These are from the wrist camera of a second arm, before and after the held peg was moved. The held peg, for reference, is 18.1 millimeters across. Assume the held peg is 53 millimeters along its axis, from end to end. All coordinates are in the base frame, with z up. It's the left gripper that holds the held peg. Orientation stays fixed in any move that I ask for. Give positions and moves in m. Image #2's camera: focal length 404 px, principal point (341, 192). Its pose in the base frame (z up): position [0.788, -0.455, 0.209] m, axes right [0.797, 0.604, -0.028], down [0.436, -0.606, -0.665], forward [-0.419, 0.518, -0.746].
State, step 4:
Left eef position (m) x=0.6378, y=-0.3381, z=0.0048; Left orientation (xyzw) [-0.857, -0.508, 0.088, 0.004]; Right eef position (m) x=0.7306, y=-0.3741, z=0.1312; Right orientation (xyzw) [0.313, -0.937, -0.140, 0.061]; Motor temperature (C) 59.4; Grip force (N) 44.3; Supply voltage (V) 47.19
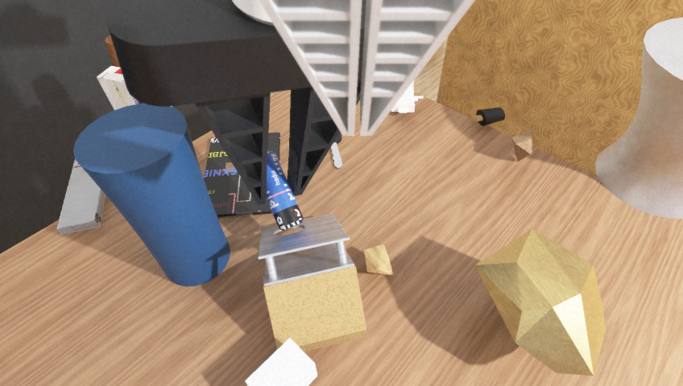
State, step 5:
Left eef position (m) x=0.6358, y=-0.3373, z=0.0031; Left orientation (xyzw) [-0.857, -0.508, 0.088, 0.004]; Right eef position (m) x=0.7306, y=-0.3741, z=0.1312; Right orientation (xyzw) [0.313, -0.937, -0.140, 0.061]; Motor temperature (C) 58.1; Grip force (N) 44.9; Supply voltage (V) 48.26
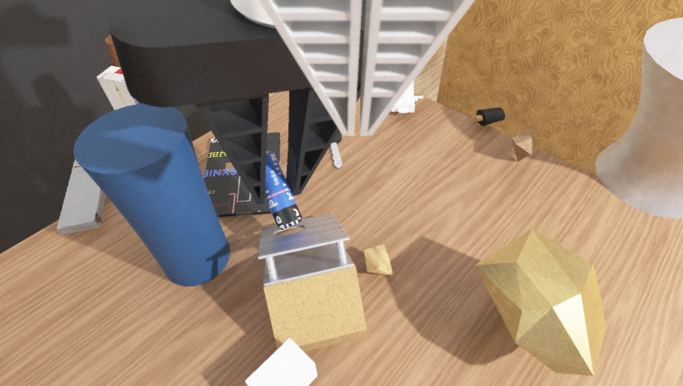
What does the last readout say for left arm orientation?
[-0.857, -0.508, 0.088, 0.004]

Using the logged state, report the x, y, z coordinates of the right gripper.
x=0.7306, y=-0.3741, z=0.1312
